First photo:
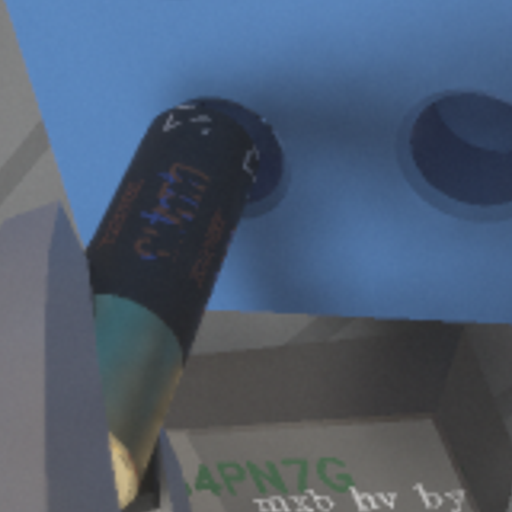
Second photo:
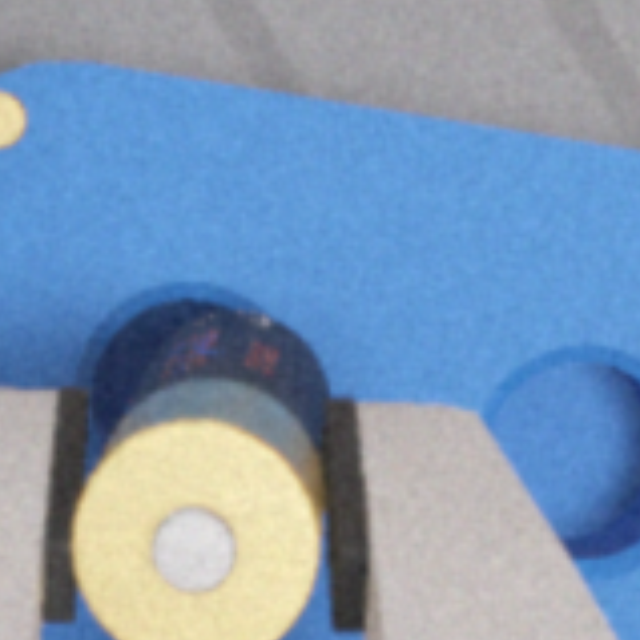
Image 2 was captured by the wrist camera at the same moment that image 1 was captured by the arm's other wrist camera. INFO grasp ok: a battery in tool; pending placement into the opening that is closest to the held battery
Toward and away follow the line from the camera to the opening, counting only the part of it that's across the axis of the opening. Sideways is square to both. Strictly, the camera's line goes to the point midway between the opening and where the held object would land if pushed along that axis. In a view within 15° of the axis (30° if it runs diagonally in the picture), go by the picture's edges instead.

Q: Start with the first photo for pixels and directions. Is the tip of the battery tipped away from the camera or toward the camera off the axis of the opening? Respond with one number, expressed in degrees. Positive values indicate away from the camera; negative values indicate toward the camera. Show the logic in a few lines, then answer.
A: Tip at (201, 152)
30 mm back along its center line: (127, 319)
If it were straight, that would be at (99, 302)
The difference has a component of 0.1 px toward the camera
At about 6.74 px/mm, that's 0.1 / 6.74 = 0.0 mm
Its back end leans asin(0.0 / 30) = 0° that way
=> 0
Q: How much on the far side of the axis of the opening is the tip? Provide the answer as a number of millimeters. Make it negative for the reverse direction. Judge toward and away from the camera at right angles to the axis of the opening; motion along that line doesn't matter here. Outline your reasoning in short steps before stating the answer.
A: Tip at (201, 152), opening at (222, 159)
Gap along the axis ≈ 4.1 mm
Pushed straight in, it lands at (213, 135)
Its miss has a component of 15.0 px toward the camera
Scale that way ≈ 6.35 px/mm
Offset = 15.0 / 6.35 = 2.4 mm
=> -2.4
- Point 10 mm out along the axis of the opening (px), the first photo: (193, 203)
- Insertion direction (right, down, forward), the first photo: [0.41, -0.47, 0.78]
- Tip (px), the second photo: (236, 405)
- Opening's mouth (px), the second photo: (188, 398)
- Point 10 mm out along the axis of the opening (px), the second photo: (191, 410)
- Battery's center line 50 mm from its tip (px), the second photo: (195, 546)
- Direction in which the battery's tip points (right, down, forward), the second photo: [0.06, 0.05, 1.00]
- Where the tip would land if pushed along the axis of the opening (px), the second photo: (234, 400)
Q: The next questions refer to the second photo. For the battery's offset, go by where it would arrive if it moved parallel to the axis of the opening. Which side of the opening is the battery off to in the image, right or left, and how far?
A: Right, 3.5 mm
